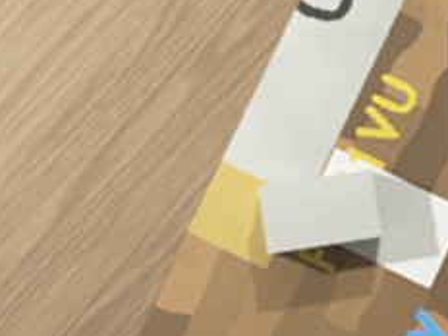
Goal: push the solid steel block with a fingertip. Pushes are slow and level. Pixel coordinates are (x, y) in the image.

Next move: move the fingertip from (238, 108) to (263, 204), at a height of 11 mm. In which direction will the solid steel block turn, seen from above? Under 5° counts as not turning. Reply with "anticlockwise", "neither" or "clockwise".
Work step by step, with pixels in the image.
In the image, it goes mostly down.
The center of mass is at (320, 211).
The push's line passes left of the center of mass.
Pushing down, left of the center of mass, turns it counterclockwise.
Answer: anticlockwise
